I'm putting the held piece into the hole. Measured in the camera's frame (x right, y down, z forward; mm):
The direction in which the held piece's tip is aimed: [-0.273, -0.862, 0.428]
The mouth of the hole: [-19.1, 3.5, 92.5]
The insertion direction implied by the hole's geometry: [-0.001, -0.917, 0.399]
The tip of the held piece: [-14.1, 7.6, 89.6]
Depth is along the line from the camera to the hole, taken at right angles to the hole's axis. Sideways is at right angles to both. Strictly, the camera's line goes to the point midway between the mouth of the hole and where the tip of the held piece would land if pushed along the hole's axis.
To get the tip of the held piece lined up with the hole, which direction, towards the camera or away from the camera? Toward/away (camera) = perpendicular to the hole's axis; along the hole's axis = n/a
Away

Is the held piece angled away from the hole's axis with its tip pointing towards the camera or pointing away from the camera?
Away

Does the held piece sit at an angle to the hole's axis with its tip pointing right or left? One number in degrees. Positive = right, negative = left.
-14.9

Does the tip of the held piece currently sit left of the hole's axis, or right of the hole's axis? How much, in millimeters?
Right, 5 mm
